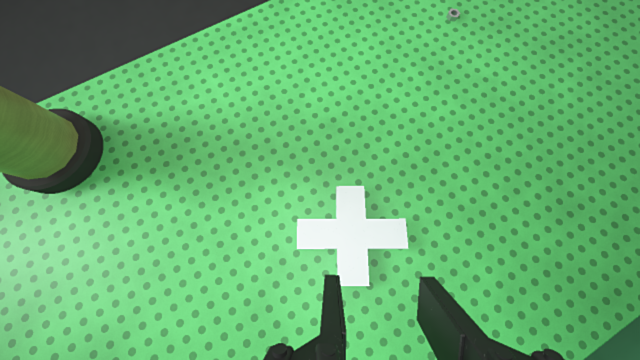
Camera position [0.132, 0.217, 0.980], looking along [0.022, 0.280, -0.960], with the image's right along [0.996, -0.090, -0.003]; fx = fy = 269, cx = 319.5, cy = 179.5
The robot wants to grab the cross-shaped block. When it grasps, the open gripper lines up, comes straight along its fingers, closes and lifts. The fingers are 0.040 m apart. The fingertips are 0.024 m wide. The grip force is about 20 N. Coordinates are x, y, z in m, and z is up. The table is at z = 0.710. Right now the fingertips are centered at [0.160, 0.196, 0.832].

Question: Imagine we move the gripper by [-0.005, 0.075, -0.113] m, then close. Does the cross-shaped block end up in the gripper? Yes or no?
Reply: No

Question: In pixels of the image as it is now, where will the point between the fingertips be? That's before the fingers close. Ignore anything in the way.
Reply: [338, 199]

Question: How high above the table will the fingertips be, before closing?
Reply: 0.009 m
